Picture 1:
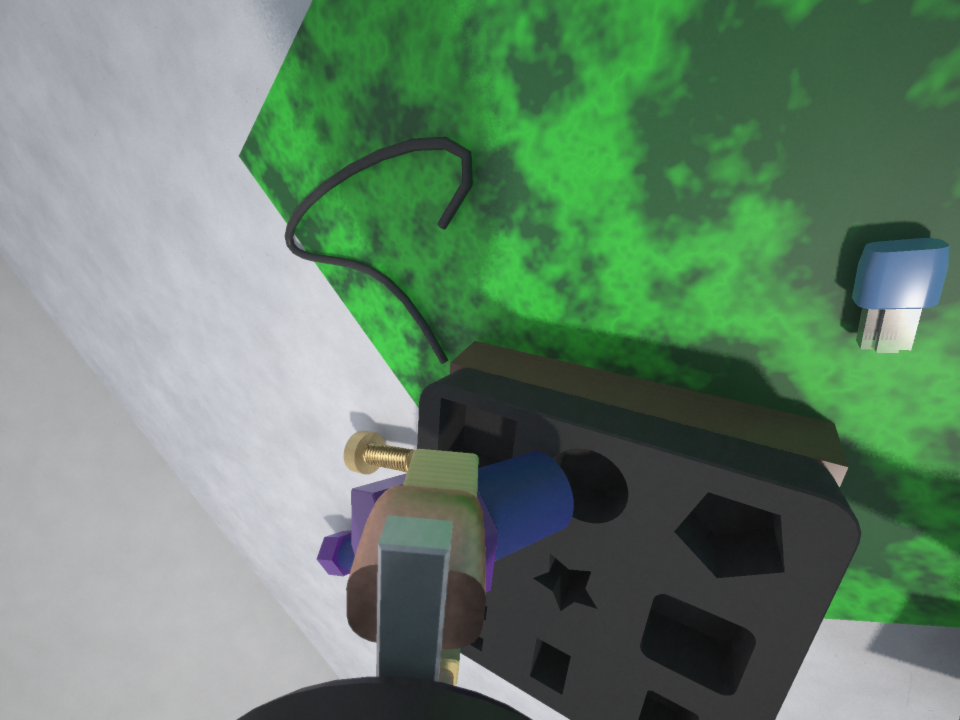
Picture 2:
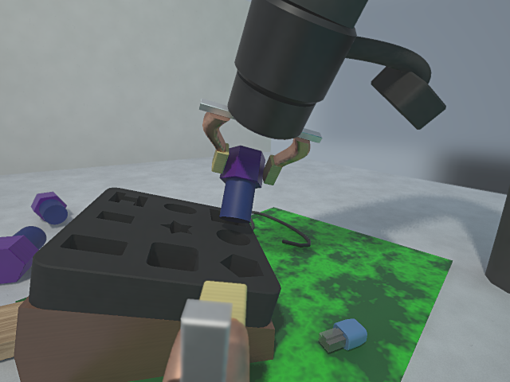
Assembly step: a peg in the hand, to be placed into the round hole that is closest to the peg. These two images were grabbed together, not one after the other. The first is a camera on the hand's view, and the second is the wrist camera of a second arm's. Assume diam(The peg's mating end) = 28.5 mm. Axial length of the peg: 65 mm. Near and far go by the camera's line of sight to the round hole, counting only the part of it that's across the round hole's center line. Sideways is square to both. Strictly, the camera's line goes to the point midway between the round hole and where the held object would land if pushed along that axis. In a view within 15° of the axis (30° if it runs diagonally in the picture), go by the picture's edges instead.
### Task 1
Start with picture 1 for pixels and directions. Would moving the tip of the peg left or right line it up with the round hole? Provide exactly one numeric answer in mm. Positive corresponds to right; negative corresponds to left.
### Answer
11.9
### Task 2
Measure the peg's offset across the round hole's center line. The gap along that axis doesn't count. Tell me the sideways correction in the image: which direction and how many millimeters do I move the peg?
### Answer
Right, 11.9 mm
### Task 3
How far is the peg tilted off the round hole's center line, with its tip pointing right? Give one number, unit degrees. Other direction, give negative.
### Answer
27.1
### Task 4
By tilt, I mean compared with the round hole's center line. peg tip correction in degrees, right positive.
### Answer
-27.1
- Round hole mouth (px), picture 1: (585, 486)
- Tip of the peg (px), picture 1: (544, 490)
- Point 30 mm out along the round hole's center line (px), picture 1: (561, 535)
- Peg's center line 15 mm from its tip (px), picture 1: (512, 502)
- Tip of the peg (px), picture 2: (234, 220)
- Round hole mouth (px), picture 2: (233, 237)
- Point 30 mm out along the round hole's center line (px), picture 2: (242, 205)
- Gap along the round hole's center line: 11.3 mm
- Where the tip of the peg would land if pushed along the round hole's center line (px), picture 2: (231, 231)
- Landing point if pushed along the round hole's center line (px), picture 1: (553, 475)
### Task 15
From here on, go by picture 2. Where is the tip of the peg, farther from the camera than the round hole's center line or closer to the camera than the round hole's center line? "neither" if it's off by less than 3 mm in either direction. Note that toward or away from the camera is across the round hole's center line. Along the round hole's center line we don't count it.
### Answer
Farther
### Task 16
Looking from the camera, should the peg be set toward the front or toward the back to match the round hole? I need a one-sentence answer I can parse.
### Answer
It should be set toward the front.
